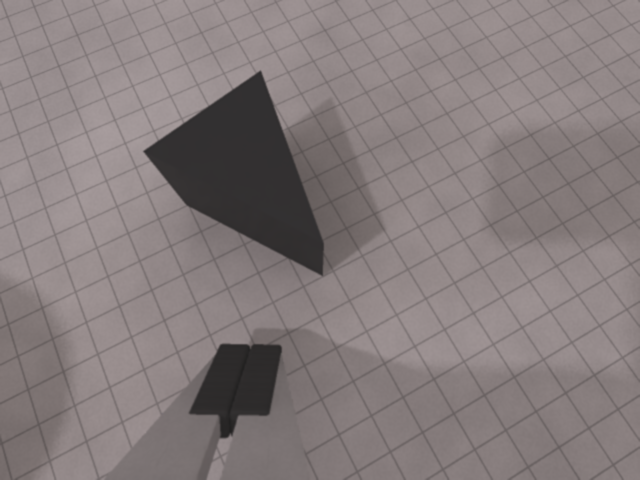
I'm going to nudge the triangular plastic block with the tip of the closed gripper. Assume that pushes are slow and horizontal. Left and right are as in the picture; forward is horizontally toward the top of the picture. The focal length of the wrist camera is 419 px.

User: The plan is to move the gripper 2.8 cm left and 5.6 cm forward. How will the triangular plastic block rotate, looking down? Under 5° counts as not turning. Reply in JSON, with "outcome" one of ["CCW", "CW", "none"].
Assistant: {"outcome": "CW"}

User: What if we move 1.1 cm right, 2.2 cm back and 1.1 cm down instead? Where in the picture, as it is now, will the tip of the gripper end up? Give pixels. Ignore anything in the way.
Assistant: (290, 428)
